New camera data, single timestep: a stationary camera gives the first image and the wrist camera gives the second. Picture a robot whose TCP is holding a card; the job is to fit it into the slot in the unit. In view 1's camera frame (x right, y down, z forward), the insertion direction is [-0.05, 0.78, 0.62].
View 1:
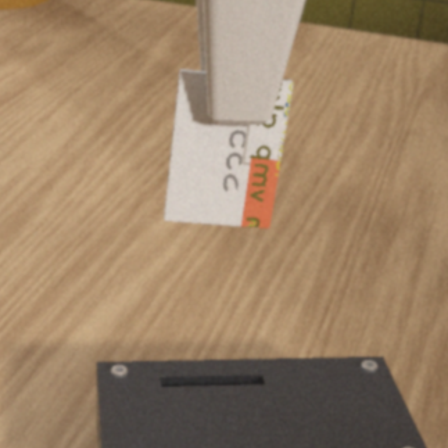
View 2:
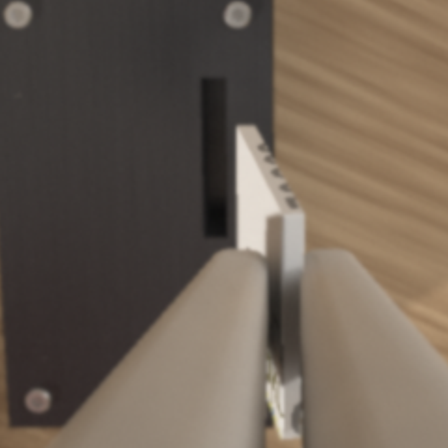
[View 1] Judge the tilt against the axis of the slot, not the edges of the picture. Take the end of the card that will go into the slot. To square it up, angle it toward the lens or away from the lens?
Away from the lens

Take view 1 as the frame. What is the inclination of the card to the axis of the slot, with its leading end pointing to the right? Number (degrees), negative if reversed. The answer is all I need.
-3
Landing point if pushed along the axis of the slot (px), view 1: (204, 365)
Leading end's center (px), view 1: (216, 223)
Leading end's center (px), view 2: (245, 218)

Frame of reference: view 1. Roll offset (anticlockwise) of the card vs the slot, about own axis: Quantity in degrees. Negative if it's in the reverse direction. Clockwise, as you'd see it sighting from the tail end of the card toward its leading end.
0
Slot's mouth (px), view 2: (214, 158)
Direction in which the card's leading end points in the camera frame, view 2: [-0.17, -0.29, 0.94]

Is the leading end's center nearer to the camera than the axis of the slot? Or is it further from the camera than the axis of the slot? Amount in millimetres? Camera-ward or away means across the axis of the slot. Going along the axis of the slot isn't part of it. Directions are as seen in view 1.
Further, 5.9 mm

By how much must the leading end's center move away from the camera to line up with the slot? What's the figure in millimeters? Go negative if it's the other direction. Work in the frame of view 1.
-5.9
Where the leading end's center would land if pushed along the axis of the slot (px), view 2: (254, 151)
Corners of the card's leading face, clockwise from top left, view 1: (163, 218), (267, 225), (269, 228), (164, 221)
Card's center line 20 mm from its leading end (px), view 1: (229, 133)
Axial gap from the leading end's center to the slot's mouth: 39.8 mm

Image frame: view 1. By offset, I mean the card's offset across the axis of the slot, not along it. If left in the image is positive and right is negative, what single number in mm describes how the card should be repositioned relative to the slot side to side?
-2.4 mm

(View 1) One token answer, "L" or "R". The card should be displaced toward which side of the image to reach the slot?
R
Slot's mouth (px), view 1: (212, 380)
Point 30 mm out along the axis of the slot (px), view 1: (222, 275)
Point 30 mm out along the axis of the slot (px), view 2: (201, 208)
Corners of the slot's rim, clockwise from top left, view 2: (200, 77), (226, 77), (228, 237), (203, 237)
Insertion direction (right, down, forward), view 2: [0.00, -0.22, 0.97]

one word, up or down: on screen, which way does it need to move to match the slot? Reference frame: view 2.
down

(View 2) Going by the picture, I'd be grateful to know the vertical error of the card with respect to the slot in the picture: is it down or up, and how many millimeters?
Up, 1.3 mm
